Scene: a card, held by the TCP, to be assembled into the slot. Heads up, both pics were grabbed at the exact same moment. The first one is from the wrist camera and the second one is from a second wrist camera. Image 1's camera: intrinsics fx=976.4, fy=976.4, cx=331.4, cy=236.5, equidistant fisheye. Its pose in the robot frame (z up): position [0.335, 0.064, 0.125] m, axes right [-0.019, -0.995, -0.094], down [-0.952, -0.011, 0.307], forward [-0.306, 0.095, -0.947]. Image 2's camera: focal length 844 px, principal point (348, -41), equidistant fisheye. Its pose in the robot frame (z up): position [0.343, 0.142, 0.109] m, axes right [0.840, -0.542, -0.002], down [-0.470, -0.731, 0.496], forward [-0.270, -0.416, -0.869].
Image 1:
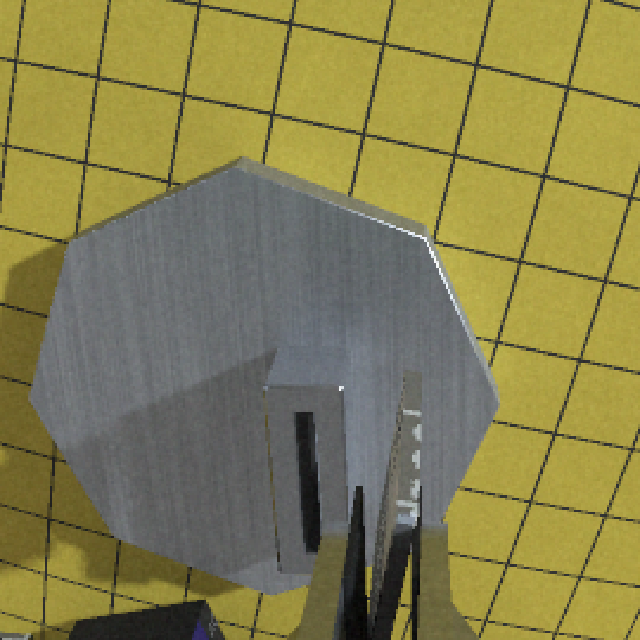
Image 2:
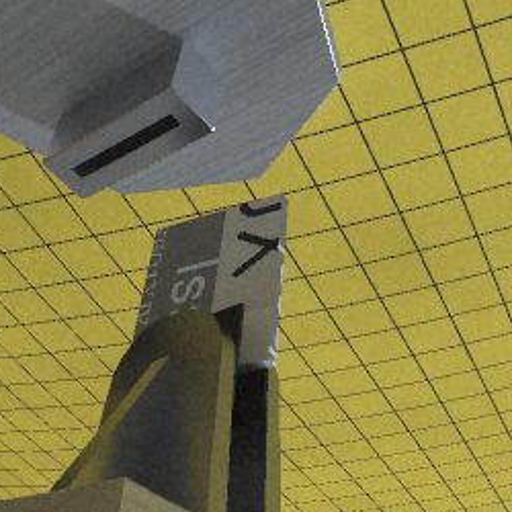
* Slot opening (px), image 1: (308, 487)
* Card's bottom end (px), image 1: (398, 451)
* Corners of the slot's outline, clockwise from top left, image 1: (294, 413), (313, 414), (322, 554), (304, 554)
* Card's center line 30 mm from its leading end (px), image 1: (388, 595)
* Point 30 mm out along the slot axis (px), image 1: (280, 617)
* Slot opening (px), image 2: (123, 149)
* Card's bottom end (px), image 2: (220, 214)
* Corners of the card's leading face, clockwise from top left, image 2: (157, 228), (282, 191), (288, 199), (163, 235)
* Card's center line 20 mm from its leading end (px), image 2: (206, 311)
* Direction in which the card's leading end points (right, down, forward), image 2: [0.00, -0.50, 0.87]
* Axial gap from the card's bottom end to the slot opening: 1.08 cm
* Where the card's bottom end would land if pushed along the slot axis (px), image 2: (228, 170)
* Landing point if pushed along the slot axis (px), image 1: (401, 412)
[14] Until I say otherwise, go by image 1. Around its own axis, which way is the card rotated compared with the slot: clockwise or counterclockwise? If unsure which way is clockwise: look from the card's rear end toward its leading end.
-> Clockwise
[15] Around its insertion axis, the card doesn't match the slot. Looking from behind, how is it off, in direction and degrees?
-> Clockwise by 10.0°
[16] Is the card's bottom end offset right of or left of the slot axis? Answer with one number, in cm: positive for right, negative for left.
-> 1.15
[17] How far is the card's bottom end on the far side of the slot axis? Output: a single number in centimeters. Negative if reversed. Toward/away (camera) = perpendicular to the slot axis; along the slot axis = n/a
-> -1.46
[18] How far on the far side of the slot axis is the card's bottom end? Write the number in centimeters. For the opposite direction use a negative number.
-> -1.46
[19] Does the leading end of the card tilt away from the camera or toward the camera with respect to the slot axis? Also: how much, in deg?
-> 0.0°
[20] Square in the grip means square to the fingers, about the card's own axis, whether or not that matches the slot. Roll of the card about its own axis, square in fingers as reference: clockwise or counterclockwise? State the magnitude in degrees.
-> Clockwise, 10.0°
